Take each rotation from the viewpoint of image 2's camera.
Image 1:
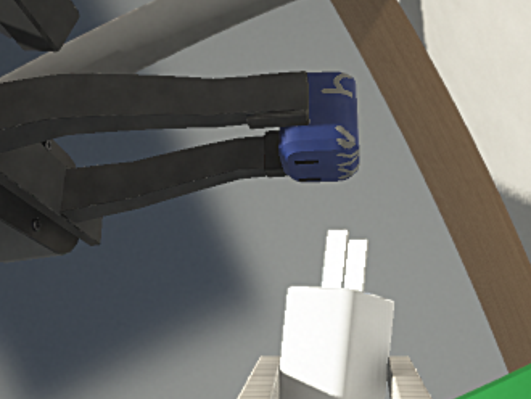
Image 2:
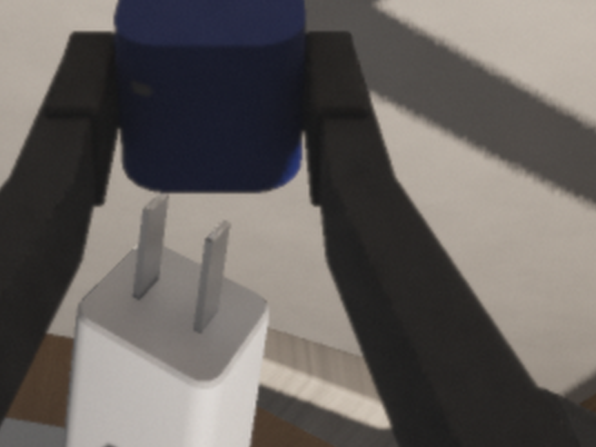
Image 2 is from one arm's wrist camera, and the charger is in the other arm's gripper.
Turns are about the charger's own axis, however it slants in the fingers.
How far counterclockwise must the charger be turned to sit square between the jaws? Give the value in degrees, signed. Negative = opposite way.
30.7
